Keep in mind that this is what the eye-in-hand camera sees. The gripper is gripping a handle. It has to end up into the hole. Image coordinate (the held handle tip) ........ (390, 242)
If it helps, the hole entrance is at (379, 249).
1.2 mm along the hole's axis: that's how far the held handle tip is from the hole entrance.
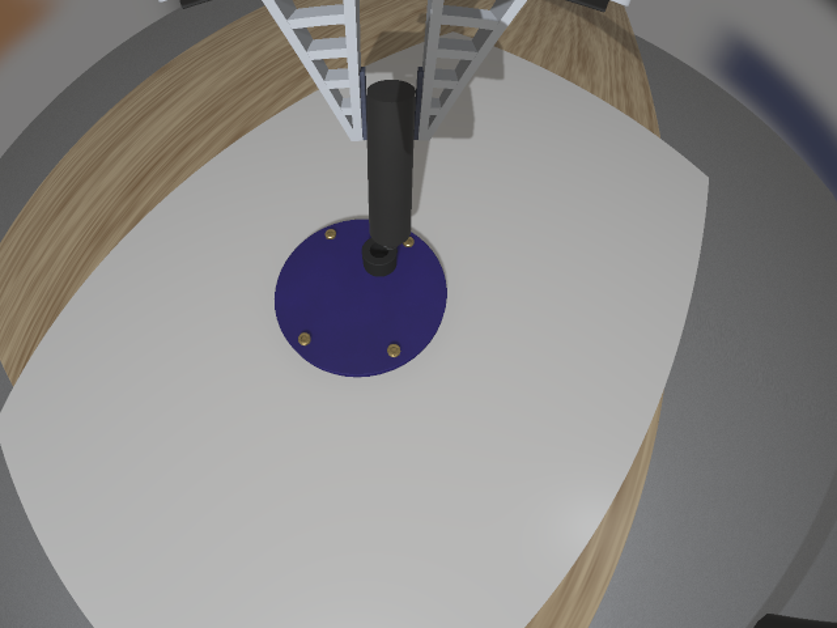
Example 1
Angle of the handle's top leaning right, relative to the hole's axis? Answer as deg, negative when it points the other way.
0
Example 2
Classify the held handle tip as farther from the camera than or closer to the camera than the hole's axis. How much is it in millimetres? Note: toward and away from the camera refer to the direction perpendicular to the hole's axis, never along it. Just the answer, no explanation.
Farther, 4 mm
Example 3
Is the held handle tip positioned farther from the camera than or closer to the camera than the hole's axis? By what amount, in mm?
Farther, 4 mm
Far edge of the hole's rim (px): (379, 242)
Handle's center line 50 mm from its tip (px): (390, 176)
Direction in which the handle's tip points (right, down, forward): [-0.07, 0.40, 0.92]
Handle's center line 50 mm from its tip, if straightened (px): (390, 176)
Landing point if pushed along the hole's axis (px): (390, 243)
